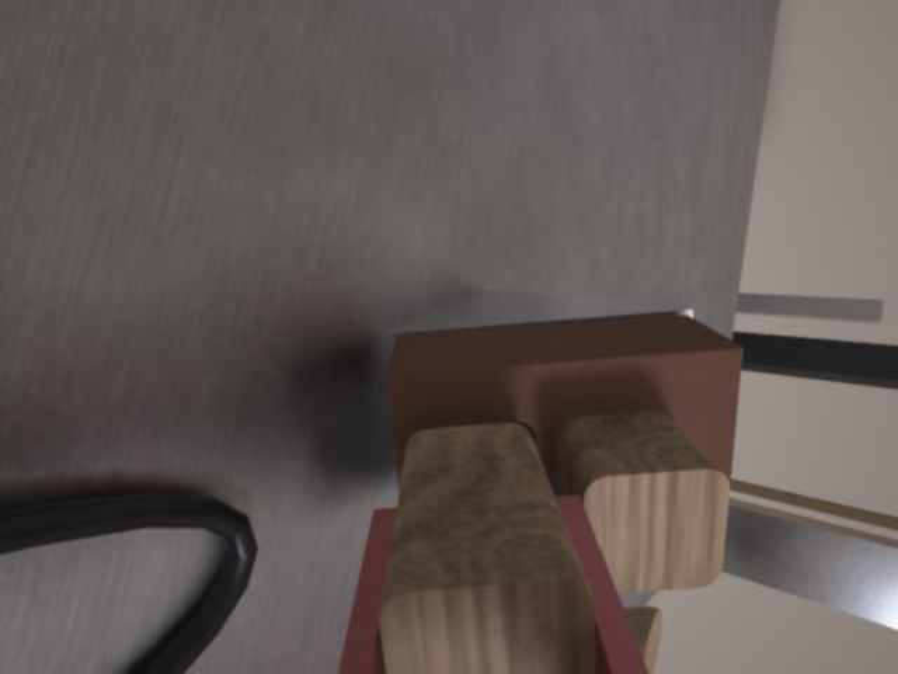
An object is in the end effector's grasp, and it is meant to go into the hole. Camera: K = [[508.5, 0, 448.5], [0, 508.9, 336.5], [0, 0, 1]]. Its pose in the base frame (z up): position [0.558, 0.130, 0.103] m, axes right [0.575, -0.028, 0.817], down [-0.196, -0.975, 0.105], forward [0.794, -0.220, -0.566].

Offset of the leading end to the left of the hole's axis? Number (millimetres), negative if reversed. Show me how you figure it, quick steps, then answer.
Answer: Leading end at x=472, y=483, hole at x=479, y=476
Gap along the axis ≈ 9.8 mm
Pushed straight in, it lands at x=470, y=461
Its miss has a component of 7.4 px left
Scale that way ≈ 3.95 px/mm
Offset = 7.4 / 3.95 = 1.9 mm
Answer: +1.9

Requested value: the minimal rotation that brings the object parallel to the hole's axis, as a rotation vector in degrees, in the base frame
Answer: [2, -1, 2]

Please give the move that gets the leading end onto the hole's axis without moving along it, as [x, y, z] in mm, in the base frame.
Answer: [1.6, -4.5, 1.6]

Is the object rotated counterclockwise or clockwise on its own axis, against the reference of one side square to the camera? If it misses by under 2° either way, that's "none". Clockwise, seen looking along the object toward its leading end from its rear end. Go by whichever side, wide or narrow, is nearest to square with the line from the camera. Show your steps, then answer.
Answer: Across its leading end, its midline runs from x=410, y=488 to x=534, y=478
Square to the camera, that would run from x=410, y=489 to x=534, y=477
So it's rolled about 1° clockwise
Answer: none

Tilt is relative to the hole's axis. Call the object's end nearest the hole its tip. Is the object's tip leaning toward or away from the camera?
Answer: It's leaning away from the camera.

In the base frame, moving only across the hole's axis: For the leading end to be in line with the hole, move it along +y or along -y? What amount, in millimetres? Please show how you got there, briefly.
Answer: Move right ≈ 1.9 mm, along [0.57, 0.07, 0.82]
Move to the far side ≈ 4.7 mm, along [0.10, -0.99, 0.01]
y: 1.9 × 0.07 + 4.7 × -0.99 = -4.5 mm
Answer: -y, 4.5 mm

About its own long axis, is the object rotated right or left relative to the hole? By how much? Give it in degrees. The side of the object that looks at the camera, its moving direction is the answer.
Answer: 0°

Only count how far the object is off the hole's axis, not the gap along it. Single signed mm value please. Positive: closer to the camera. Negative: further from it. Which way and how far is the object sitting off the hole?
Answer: 4.7

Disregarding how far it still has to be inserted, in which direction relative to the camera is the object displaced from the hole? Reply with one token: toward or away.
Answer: toward
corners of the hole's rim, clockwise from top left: x=415, y=428, x=535, y=419, x=539, y=521, x=427, y=529
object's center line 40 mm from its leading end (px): x=486, y=616
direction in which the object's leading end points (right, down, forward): [-0.01, -0.24, 0.97]
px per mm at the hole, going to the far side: 3.4
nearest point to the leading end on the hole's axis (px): x=481, y=500
